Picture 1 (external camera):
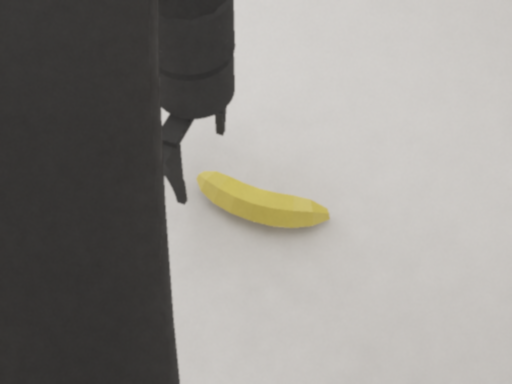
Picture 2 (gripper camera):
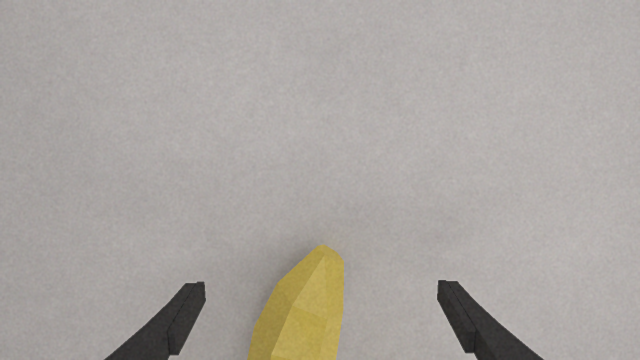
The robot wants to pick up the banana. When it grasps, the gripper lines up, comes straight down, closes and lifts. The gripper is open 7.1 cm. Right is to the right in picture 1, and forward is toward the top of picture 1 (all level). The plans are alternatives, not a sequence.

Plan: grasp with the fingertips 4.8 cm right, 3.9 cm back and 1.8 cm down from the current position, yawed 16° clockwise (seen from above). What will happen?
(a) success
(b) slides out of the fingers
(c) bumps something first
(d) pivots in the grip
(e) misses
a

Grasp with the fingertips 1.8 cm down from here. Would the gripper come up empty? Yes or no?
Yes

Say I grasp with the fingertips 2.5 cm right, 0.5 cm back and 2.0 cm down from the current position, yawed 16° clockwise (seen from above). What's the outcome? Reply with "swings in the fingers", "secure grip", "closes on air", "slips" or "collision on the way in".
secure grip

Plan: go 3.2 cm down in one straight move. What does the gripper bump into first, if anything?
The table

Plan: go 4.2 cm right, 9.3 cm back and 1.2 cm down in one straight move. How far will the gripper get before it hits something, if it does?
About 5.1 cm

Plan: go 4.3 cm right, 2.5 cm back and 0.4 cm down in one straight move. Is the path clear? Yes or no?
Yes
